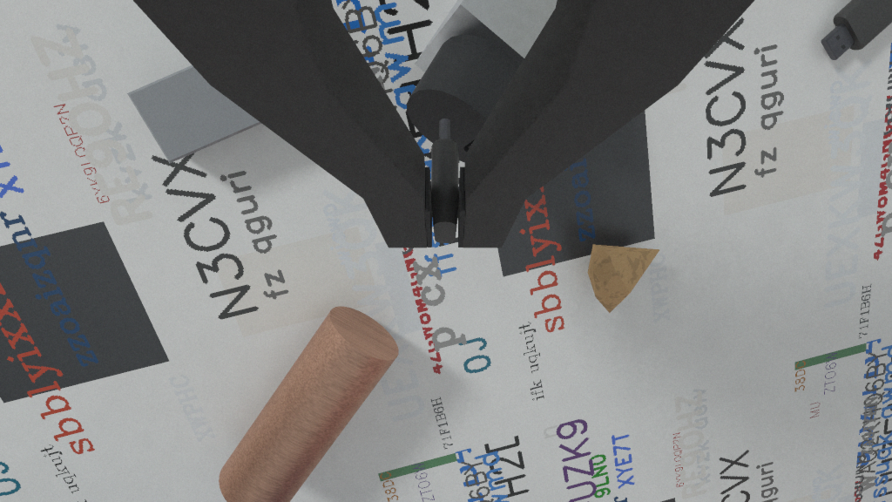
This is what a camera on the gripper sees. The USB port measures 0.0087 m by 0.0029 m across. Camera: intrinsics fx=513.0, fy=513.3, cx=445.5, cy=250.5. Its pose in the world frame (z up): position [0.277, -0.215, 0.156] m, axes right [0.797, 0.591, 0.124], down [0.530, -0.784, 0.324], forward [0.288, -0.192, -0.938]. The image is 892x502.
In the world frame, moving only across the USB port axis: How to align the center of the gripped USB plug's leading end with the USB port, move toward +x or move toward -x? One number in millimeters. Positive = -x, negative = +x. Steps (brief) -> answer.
Move to the right ≈ 8.1 mm, along [0.98, 0.12, 0.19]
Move away from the viewer ≈ 17.1 mm, along [0.22, -0.52, -0.83]
x: 8.1 × 0.98 + 17.1 × 0.22 = 11.7 mm
Answer: -11.7
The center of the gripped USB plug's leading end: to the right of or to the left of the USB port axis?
left
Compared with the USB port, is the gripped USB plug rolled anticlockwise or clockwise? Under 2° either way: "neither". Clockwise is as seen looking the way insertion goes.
anticlockwise
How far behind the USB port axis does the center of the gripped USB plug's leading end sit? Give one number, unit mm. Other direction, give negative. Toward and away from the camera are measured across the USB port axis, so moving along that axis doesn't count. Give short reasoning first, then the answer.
Tip at (445, 128), USB port at (473, 146)
Gap along the axis ≈ 10.1 mm
Pushed straight in, it lands at (464, 95)
Its miss has a component of 38.8 px toward the viewer
Scale that way ≈ 2.27 px/mm
Offset = 38.8 / 2.27 = 17.1 mm
Answer: -17.1
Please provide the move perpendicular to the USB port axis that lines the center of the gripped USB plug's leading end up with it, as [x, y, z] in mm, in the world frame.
[11.6, -7.9, -12.6]
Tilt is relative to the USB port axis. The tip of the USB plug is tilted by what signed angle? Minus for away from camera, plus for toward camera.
-7°
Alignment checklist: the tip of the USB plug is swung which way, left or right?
left
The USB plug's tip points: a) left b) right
a
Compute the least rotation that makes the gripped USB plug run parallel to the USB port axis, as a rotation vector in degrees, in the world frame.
[12, -12, -19]
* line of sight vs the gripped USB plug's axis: 55°
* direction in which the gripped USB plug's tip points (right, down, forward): [0.00, -0.93, 0.37]
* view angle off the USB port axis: 59°
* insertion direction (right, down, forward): [0.44, -0.84, 0.33]
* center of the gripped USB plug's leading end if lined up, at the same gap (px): (457, 176)
